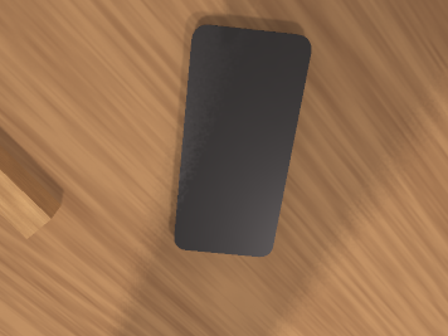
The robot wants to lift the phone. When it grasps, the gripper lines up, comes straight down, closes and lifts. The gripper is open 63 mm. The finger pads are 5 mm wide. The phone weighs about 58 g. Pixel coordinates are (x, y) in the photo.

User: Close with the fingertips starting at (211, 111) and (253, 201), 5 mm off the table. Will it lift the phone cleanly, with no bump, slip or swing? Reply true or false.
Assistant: false
